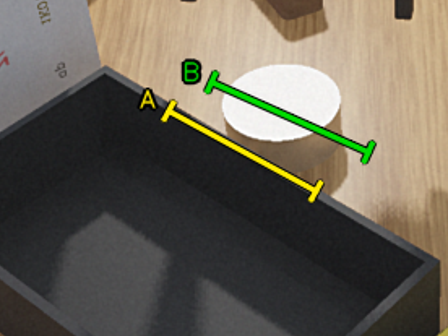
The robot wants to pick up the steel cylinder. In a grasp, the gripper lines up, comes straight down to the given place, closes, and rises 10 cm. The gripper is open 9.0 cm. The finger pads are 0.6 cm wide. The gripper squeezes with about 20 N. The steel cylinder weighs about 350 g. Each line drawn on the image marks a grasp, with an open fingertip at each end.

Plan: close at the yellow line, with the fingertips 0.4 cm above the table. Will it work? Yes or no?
No
